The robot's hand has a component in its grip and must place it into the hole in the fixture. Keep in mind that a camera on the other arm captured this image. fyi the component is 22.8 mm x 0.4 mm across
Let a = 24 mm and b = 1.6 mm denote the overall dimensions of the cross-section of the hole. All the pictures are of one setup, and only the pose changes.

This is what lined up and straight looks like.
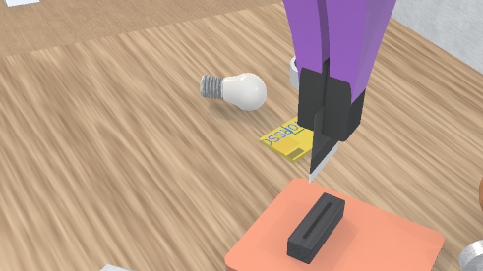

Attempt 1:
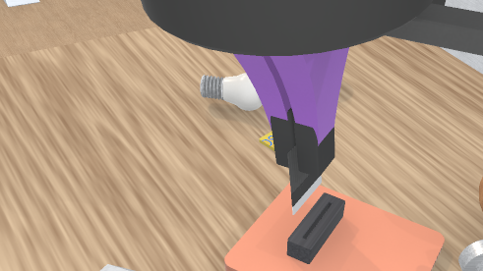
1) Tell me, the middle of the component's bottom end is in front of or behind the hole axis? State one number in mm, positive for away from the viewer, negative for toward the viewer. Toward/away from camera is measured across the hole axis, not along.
1.9

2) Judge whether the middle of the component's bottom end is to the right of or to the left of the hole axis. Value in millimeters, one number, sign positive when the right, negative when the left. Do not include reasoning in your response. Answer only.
-4.8

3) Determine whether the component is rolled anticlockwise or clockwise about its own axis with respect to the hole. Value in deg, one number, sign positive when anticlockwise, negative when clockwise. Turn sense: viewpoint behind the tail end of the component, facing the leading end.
-1

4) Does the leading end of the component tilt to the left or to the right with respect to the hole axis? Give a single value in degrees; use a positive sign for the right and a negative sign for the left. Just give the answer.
7

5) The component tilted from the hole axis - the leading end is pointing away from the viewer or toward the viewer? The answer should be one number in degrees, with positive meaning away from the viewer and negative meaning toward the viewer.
-3
